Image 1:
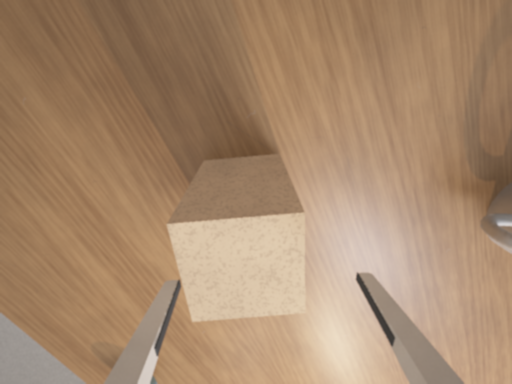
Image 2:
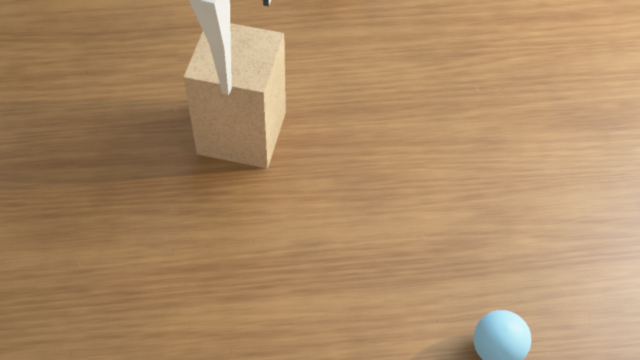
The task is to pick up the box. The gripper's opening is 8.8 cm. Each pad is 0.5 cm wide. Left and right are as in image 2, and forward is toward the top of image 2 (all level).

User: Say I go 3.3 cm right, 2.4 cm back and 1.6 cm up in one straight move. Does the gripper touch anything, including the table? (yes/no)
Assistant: no
